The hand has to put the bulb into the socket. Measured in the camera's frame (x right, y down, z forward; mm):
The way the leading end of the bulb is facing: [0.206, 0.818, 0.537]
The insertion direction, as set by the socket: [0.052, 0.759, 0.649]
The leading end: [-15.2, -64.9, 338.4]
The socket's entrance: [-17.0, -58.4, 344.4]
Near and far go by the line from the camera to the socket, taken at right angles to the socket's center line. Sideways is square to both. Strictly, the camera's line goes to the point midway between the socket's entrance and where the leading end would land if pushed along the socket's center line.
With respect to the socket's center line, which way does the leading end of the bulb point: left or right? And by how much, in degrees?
Right, 8°
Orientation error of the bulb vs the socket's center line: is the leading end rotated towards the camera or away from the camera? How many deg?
Towards, 8°
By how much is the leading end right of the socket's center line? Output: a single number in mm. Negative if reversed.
2.2
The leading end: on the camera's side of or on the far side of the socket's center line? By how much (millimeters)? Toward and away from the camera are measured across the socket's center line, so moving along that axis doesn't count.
Camera's side, 0.5 mm
